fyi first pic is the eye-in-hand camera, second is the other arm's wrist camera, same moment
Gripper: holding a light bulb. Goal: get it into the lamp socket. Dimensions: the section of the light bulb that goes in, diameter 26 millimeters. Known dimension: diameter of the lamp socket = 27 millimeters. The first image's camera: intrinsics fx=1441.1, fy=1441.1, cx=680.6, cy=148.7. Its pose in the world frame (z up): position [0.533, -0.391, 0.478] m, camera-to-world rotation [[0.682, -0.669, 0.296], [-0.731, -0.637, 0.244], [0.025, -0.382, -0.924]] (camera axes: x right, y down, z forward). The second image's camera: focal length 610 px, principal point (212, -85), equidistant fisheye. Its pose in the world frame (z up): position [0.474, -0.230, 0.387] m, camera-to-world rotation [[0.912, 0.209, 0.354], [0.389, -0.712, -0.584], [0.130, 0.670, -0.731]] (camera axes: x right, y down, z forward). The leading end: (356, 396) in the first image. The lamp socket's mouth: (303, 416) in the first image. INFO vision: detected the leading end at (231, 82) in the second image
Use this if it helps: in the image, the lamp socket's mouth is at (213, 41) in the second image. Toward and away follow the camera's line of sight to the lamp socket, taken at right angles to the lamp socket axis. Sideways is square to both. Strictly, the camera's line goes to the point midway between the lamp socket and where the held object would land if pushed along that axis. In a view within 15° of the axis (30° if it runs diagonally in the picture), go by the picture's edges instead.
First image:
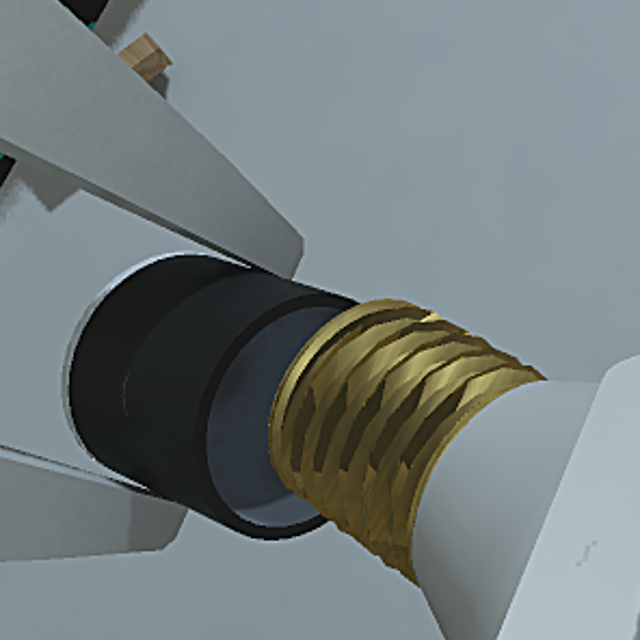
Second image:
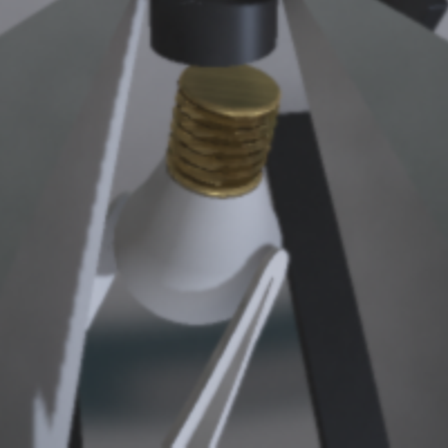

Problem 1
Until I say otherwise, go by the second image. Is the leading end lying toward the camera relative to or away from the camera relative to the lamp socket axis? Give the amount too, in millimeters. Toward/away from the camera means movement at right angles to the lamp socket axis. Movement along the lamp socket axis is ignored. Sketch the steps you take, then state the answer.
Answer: The second image: leading end at (231, 82), lamp socket at (213, 41)
The first image: leading end at (356, 396), lamp socket at (303, 416)
Let g be the gap along the axis, d the offset away from the second image's camera, and s the offset to the right in the second image
s ≈ 4.3 mm
In the second image it looks 10.1 mm out along the axis: 0.93 g - 0.37 d + 0.01 s = 10.1
In the first image it looks 4.6 mm out along the axis: 0.66 g + 0.75 d - 0.03 s = 4.6
Solving: g = 9.9 mm, d = -2.4 mm
Answer: toward, 2.4 mm

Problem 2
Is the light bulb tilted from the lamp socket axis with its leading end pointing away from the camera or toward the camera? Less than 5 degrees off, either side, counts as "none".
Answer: none

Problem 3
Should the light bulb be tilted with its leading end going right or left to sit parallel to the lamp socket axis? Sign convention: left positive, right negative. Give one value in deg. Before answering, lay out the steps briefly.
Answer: Leading end at (231, 82)
50 mm back along its center line: (200, 231)
If it were straight, that would be at (228, 240)
The difference has a component of 28.5 px left
At about 3.61 px/mm, that's 28.5 / 3.61 = 7.9 mm
Its back end leans asin(7.9 / 50) = 9° that way, so its leading end points right
Answer: 9
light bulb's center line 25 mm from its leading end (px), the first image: (502, 490)
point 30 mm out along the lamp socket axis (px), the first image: (476, 484)
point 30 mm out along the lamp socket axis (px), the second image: (213, 147)
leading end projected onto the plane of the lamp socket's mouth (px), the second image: (231, 45)
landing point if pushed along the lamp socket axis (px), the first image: (303, 377)

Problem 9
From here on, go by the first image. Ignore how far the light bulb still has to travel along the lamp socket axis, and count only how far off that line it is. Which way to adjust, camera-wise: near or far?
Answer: Far.
